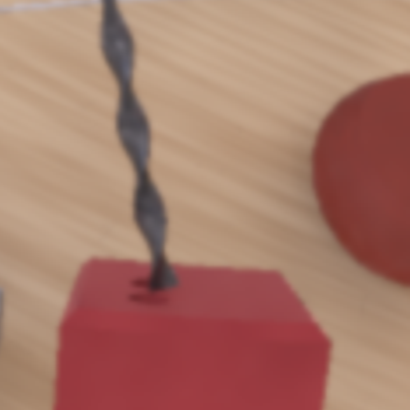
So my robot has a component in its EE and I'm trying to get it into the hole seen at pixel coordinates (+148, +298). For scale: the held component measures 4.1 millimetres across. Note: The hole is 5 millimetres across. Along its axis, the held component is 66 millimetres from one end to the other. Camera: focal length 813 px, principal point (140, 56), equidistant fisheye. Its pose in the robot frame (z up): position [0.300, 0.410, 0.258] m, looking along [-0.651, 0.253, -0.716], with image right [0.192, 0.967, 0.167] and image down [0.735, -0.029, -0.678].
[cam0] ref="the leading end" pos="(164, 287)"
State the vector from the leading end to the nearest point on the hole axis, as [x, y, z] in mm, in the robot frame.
[1.4, -2.5, 2.1]

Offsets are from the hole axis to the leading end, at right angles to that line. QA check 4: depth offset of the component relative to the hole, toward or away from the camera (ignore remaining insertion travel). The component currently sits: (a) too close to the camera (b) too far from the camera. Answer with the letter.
b

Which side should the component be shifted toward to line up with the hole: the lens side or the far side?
the lens side

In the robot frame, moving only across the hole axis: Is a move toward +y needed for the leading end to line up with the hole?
no

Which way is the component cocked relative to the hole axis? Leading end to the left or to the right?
right

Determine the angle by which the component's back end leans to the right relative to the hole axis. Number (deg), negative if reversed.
-15

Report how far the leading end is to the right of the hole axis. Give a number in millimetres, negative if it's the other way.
1.7

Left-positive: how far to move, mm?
1.7 mm

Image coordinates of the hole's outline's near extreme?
(148, 304)

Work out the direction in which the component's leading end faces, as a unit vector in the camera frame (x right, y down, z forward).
[0.19, 0.98, 0.00]

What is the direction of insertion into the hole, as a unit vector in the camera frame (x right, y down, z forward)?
[-0.08, 1.00, -0.04]

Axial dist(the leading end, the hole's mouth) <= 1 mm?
yes

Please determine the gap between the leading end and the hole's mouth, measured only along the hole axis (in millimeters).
0.7

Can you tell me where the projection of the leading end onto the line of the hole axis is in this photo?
(149, 293)

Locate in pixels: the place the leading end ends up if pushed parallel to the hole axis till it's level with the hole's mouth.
(163, 293)

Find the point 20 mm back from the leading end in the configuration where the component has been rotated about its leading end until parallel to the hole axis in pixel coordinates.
(178, 125)

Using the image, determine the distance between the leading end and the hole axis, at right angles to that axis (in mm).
3.6
